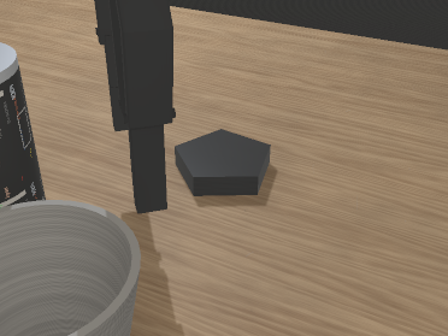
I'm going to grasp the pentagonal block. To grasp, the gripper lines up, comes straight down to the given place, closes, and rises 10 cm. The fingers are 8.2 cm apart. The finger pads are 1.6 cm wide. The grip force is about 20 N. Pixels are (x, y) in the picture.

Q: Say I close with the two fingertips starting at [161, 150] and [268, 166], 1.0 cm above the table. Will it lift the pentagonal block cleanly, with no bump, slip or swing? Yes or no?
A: Yes
